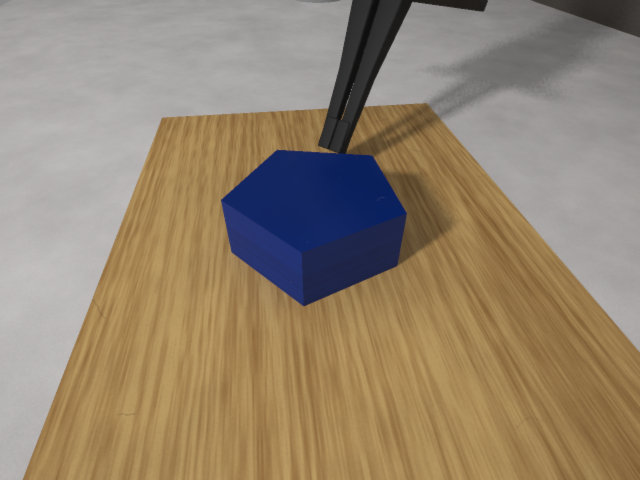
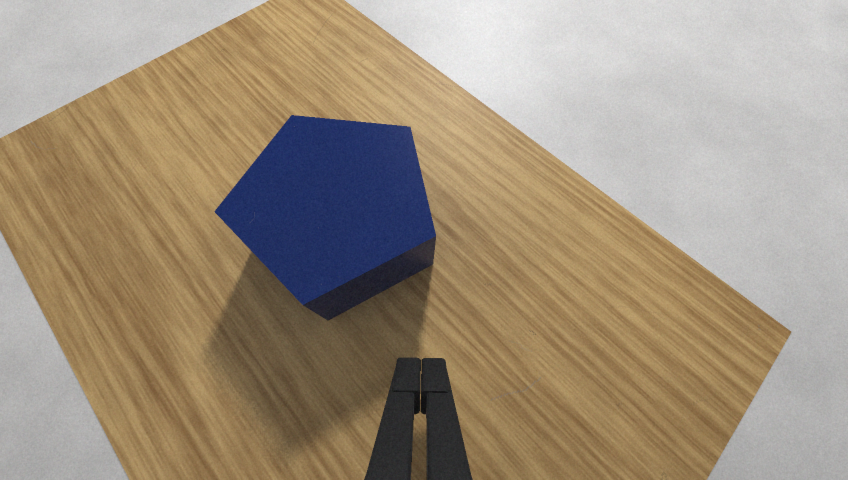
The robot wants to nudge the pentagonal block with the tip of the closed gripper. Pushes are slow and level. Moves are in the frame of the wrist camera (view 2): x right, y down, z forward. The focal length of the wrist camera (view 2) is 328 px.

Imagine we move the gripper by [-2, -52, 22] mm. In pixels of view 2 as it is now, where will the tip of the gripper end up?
[416, 224]

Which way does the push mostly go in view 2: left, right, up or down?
up

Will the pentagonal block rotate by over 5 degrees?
Yes.

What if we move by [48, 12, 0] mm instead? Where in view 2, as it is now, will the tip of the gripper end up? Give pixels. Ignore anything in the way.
[555, 401]
